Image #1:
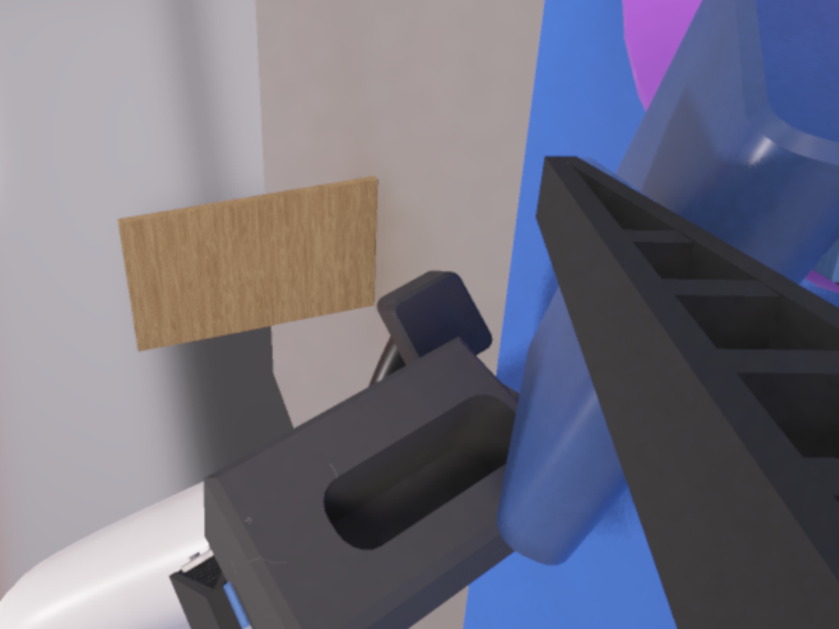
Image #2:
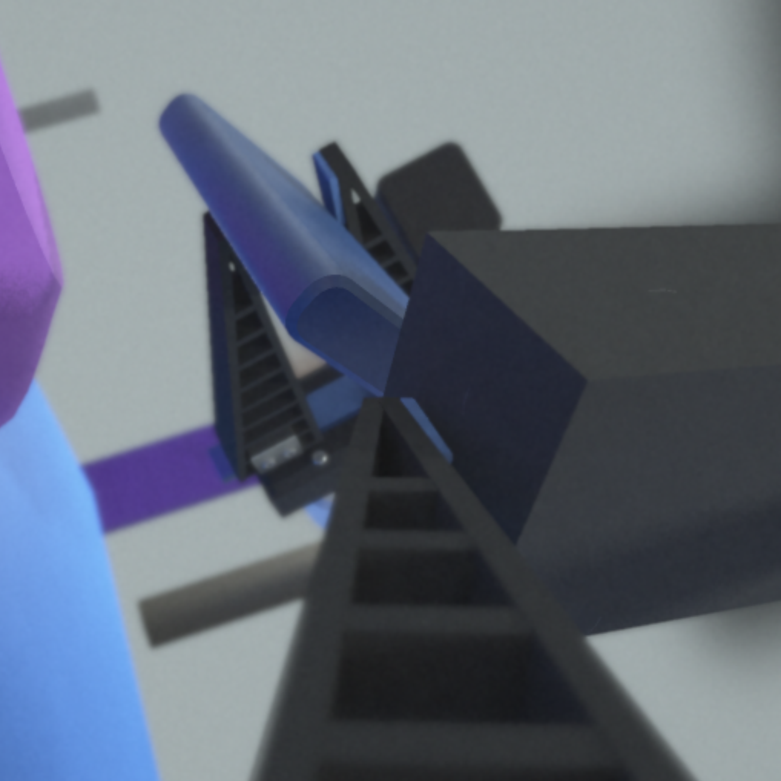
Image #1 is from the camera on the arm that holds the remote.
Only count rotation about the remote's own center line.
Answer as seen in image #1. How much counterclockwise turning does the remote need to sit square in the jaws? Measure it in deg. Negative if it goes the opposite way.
24.7

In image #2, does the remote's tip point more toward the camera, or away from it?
toward

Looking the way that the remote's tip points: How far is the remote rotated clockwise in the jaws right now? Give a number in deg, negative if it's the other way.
24.7
